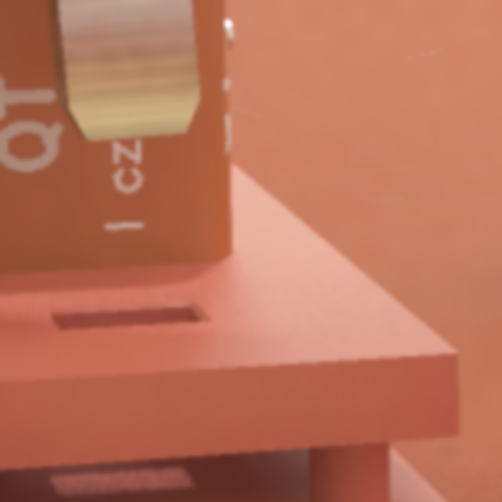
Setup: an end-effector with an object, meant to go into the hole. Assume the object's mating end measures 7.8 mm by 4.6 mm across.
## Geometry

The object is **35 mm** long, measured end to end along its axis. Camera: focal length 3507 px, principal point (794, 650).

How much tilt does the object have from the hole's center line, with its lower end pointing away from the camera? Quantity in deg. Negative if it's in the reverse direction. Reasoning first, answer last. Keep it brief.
If it were straight, the object would be seen about 80° from end-on
It's seen about 84° from end-on
Its top leans 84 - 80 = 4° further from the camera, so its lower end points nearer to the camera
Answer: -4
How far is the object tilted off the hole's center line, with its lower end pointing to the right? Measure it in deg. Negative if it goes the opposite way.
3
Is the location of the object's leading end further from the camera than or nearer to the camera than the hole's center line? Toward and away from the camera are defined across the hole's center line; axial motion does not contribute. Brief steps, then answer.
Lower end at (132, 134), hole at (127, 314)
Gap along the axis ≈ 12.1 mm
Pushed straight in, it lands at (139, 331)
Its miss has a component of 17.0 px nearer to the camera
Scale that way ≈ 3.59 px/mm
Offset = 17.0 / 3.59 = 4.7 mm
Answer: nearer
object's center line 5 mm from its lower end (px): (123, 50)
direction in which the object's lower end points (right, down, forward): [0.05, 0.97, 0.25]
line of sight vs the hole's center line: 77 deg
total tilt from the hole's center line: 5 deg
